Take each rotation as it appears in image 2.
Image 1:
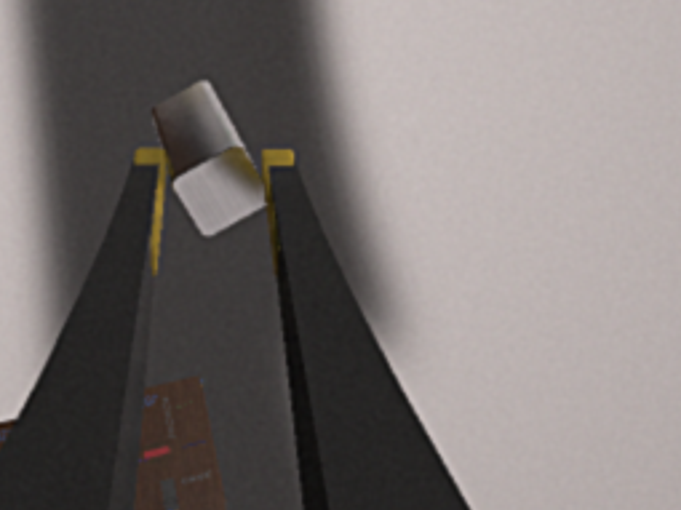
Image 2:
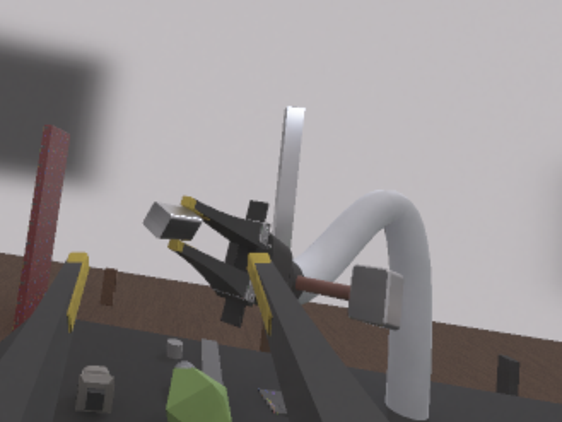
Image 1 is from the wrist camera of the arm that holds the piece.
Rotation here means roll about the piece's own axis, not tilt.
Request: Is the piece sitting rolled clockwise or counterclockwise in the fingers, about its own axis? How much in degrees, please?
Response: clockwise, 26°
